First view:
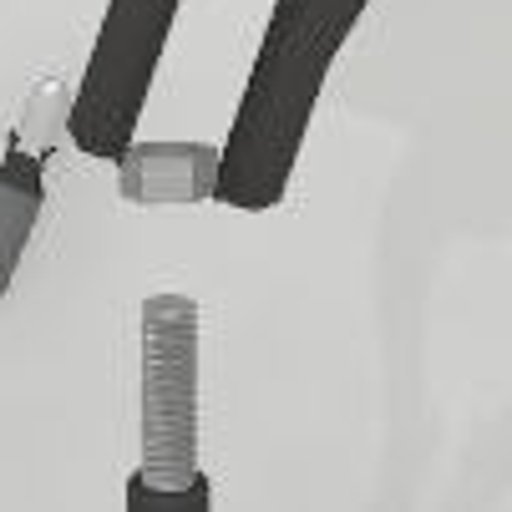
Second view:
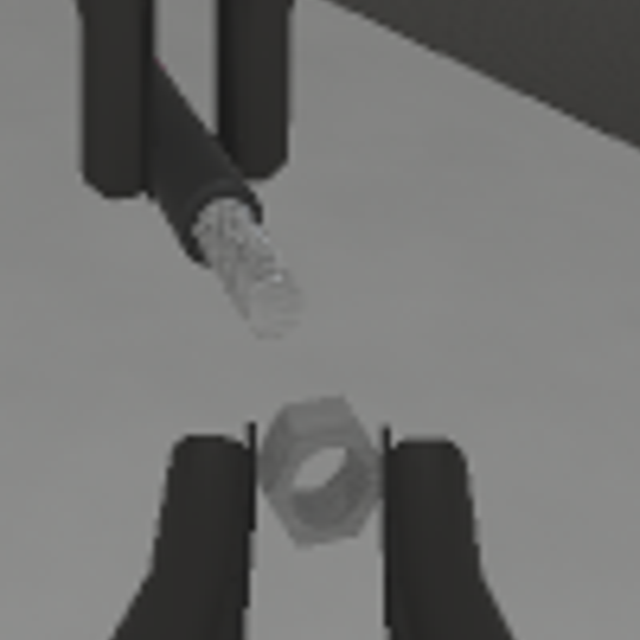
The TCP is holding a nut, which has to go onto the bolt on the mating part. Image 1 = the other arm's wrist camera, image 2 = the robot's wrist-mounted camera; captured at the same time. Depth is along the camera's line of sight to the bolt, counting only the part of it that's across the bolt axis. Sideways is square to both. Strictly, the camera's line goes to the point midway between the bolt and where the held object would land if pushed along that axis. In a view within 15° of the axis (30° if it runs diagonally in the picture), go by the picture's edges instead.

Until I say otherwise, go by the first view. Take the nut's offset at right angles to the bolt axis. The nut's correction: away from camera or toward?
Toward the camera.
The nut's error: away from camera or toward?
Away from the camera.
